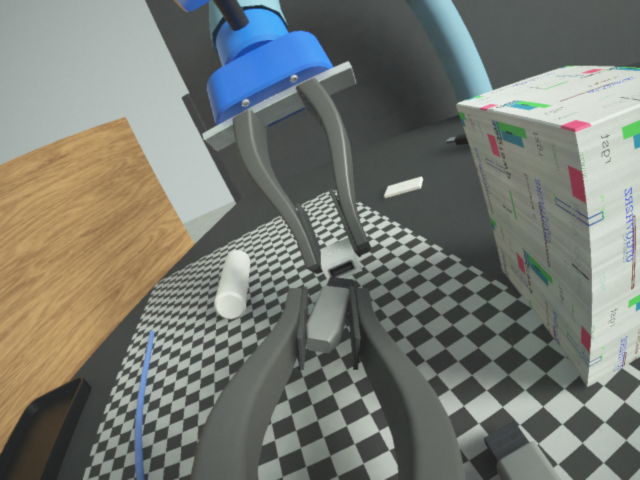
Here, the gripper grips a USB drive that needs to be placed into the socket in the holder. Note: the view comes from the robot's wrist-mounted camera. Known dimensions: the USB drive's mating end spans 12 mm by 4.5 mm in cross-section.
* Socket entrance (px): (341, 269)
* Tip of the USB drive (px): (341, 281)
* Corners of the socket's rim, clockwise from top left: (328, 270), (351, 260), (354, 268), (332, 277)
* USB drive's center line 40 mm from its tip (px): (322, 335)
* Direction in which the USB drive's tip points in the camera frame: [0.25, -0.46, 0.86]
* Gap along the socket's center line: 0.004 m
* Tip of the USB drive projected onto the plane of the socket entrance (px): (341, 277)
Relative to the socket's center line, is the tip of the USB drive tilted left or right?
Right
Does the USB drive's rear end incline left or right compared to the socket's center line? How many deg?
Left, 16°
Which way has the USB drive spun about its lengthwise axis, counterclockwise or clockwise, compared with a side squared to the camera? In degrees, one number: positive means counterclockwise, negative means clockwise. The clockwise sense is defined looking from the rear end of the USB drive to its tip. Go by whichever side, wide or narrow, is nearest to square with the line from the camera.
16
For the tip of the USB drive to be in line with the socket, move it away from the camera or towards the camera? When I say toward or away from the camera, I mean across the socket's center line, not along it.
Towards
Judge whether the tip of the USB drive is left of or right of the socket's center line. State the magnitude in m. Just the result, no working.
Left, 0.001 m
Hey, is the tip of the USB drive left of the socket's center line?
Yes
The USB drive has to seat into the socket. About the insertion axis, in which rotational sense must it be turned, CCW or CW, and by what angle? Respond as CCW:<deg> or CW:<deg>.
CCW:25
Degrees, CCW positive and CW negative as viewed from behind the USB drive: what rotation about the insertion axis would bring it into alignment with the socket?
25°
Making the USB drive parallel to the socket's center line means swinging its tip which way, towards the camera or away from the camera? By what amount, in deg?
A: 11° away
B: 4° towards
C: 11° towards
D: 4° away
D
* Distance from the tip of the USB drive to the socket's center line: 0.005 m
